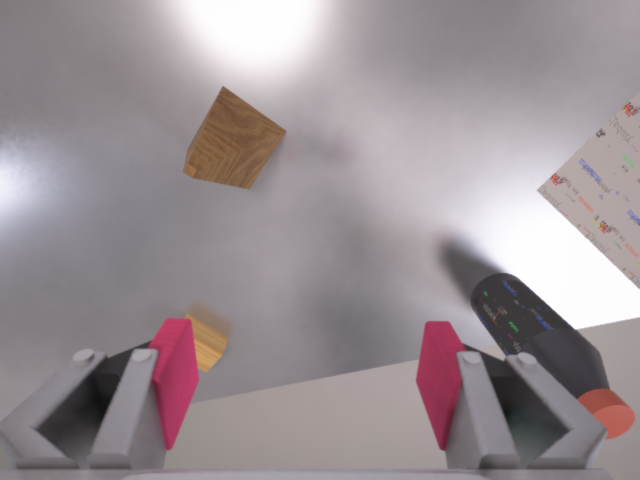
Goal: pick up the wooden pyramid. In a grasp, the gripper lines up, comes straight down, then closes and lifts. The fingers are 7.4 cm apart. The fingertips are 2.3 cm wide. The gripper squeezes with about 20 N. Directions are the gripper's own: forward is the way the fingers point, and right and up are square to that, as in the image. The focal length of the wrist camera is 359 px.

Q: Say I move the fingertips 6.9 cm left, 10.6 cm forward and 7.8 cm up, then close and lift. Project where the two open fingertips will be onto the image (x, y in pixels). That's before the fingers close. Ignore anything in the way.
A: (106, 88) and (251, 92)

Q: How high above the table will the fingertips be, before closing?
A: 10.6 cm

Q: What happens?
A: The fingers miss it, and close on air.

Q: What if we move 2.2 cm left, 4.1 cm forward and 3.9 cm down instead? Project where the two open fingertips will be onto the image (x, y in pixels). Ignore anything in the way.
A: (183, 358) and (339, 360)

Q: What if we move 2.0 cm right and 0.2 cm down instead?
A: (258, 357) and (478, 358)
